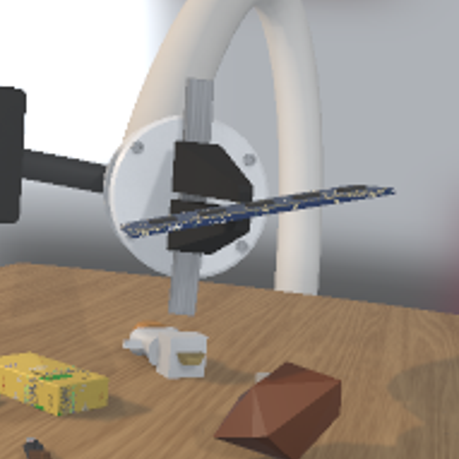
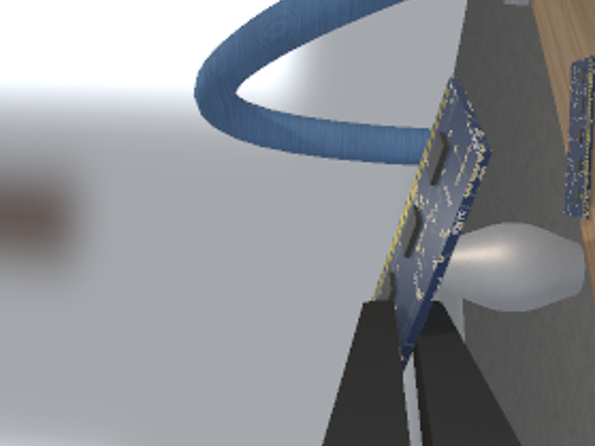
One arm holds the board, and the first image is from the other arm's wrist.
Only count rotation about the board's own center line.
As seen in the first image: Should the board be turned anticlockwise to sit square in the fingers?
No
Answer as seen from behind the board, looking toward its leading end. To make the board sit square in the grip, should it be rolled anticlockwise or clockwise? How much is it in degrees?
Anticlockwise, 15 deg
